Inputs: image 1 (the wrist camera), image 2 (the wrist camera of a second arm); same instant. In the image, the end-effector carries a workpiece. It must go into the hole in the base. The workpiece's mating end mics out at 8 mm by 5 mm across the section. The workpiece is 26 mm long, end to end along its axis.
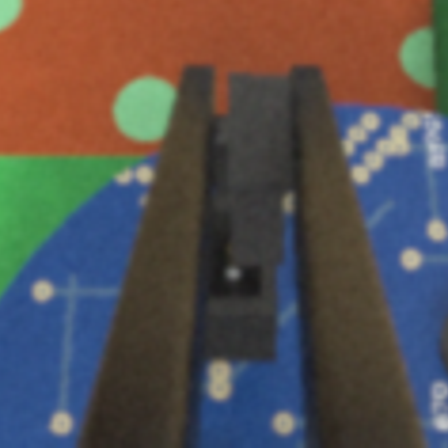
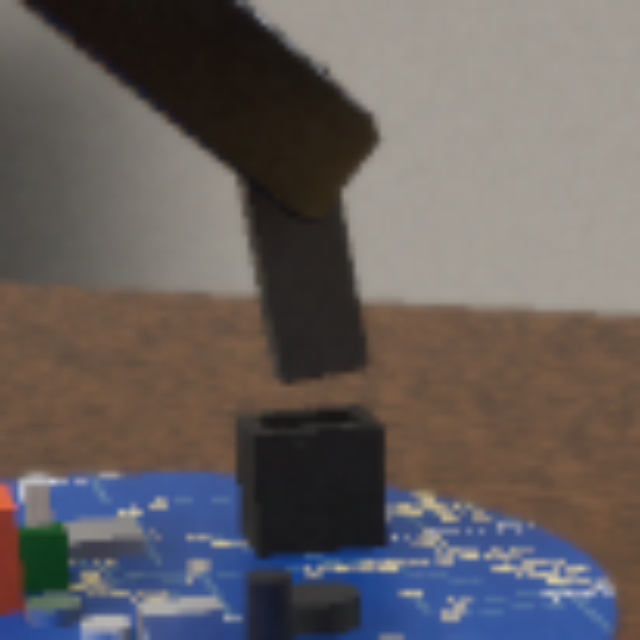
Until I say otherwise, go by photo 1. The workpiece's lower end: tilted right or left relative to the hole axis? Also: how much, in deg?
0.0°
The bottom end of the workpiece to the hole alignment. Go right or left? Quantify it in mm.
3 mm left
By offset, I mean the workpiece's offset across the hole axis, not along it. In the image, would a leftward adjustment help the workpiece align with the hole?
Yes
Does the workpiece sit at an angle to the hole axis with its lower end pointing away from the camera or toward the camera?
Away
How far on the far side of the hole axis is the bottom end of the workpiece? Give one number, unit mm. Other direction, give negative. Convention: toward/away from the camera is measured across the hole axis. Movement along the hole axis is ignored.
1
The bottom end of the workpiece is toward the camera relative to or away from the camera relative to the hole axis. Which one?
Away
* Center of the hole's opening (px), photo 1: (233, 253)
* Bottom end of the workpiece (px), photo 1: (258, 223)
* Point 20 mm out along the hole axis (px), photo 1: (231, 155)
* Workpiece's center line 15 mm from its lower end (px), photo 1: (258, 171)
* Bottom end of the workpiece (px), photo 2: (321, 371)
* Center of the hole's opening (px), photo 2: (308, 419)
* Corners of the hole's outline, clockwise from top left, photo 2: (254, 416), (347, 409), (362, 422), (267, 429)
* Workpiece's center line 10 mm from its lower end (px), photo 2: (302, 261)
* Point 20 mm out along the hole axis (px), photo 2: (300, 195)
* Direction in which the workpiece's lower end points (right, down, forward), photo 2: [0.15, 0.91, 0.38]
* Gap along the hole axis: 5 mm
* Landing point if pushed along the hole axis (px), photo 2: (323, 424)
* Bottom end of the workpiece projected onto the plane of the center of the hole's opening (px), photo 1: (258, 245)
